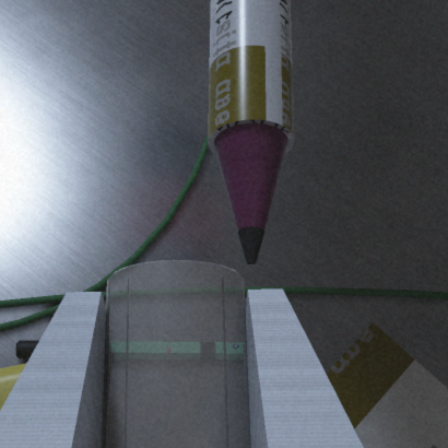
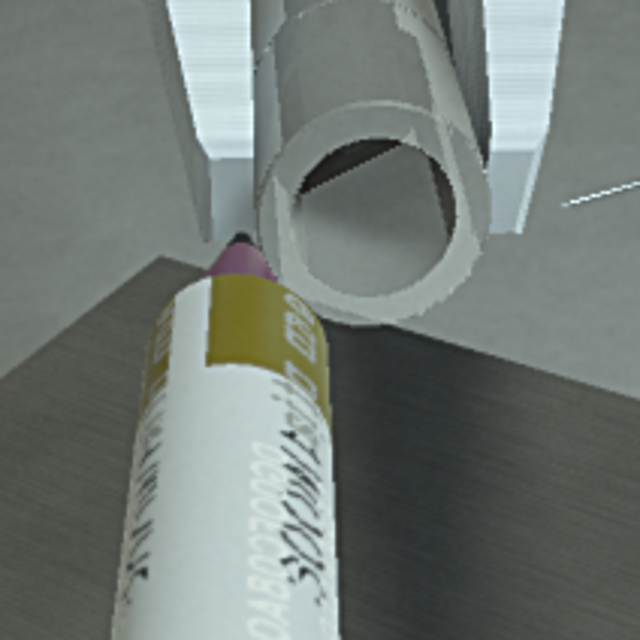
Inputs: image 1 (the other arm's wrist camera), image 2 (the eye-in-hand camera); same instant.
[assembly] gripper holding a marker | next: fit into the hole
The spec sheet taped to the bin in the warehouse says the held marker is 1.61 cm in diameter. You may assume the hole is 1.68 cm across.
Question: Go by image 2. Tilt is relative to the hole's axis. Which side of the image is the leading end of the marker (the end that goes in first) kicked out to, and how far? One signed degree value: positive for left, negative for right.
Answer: -2°
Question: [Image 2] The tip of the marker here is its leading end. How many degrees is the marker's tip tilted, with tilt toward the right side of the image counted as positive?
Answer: 2°
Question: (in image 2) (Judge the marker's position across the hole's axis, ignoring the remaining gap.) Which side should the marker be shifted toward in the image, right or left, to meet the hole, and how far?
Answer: Right, 13 mm
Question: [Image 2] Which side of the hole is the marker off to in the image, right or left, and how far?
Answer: Left, 13 mm
